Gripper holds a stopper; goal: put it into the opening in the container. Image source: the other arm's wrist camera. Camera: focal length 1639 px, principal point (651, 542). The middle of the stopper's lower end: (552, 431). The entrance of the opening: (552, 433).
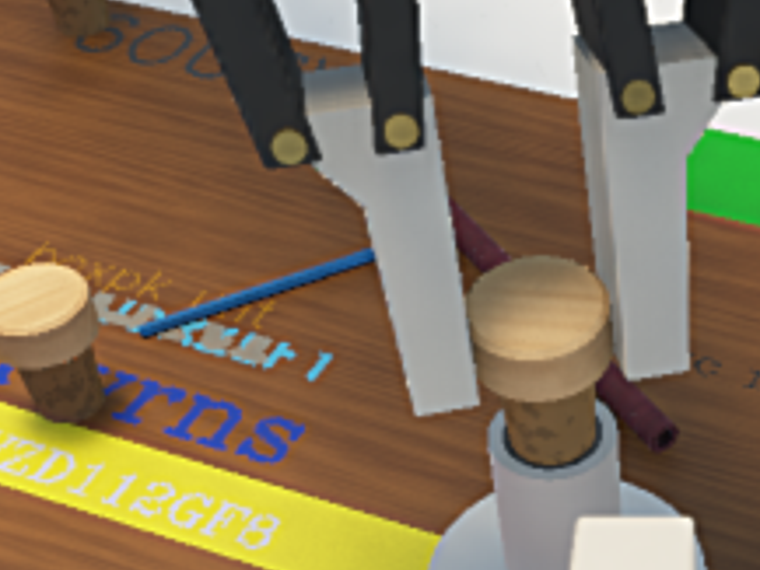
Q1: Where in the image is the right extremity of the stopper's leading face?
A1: (595, 427)

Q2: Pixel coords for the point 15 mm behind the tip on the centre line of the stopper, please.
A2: (544, 369)

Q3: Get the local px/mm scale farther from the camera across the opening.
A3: 4.1

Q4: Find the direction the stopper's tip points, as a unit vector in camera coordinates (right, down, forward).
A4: [0.04, 0.62, 0.79]

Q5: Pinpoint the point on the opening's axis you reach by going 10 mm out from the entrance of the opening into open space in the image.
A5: (548, 389)

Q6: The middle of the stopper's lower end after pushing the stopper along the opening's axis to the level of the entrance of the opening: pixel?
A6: (553, 434)

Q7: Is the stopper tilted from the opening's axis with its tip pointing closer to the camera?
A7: No

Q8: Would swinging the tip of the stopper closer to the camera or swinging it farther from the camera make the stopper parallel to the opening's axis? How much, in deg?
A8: 4 degrees closer

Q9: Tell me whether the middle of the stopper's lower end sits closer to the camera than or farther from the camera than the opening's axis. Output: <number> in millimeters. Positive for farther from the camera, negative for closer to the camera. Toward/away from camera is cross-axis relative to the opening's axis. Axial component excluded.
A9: -0.3

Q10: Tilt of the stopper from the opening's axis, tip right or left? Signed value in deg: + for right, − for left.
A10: 2
